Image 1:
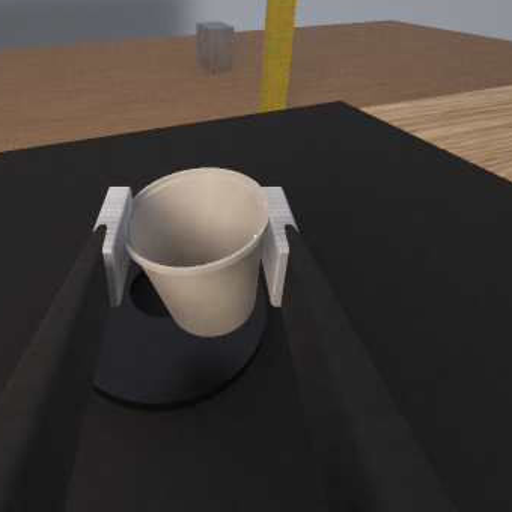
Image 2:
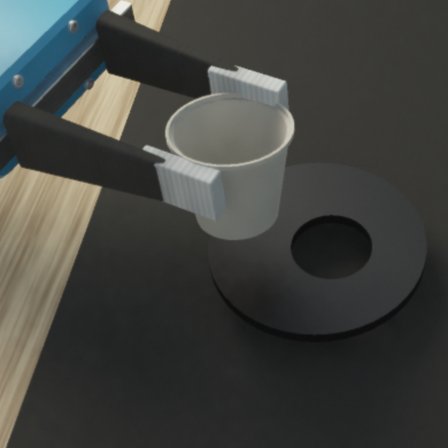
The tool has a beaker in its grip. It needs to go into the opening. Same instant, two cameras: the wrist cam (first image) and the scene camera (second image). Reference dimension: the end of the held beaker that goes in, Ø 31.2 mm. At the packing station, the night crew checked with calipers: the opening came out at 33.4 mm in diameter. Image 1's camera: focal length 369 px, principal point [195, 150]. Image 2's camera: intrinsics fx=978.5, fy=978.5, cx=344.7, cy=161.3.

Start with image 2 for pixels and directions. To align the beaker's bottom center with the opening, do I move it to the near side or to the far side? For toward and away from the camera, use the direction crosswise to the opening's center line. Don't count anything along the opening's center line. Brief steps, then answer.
Image 2: bottom at [237, 212], opening at [331, 246]
Image 1: bottom at [211, 295], opening at [165, 287]
Let g be the gap along the axis, d the offset away from image 2's camera, and s the offset to the right in image 2
s ≈ -36.0 mm
In image 2 it looks 13.6 mm out along the axis: 0.62 g + 0.78 d + 0.06 s = 13.6
In image 1 it looks -4.6 mm out along the axis: 0.68 g - 0.29 d + 0.67 s = -4.6
Solving: g = 27.9 mm, d = -2.0 mm
=> Far side
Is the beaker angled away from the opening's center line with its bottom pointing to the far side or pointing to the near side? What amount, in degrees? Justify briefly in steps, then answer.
Bottom at [237, 212]
30 mm back along its center line: [232, 150]
If it were straight, that would be at [230, 158]
The difference has a component of 9.2 px to the far side
At about 1.98 px/mm, that's 9.2 / 1.98 = 4.6 mm
Its rear end leans asin(4.6 / 30) = 9° that way, so its bottom points to the near side
=> 9° to the near side
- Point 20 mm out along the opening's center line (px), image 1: [163, 254]
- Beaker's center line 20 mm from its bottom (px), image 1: [203, 256]
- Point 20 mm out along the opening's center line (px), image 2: [330, 214]
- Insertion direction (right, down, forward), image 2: [0.00, 0.69, 0.73]
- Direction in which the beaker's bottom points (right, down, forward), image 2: [0.00, 0.79, 0.61]
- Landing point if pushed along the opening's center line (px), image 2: [243, 257]
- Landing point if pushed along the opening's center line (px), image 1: [211, 346]
